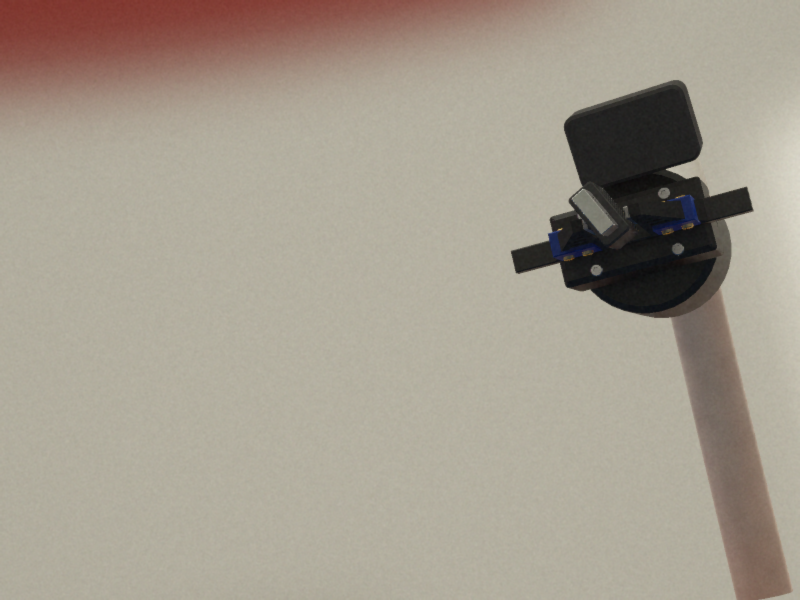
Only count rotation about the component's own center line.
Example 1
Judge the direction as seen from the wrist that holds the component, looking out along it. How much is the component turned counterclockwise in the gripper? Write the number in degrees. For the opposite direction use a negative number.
-25.6

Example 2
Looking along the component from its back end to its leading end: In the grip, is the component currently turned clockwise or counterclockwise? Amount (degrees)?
Clockwise, 25.6°

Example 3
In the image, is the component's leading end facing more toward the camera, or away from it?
Toward

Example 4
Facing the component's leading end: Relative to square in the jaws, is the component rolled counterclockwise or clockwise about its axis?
Counterclockwise
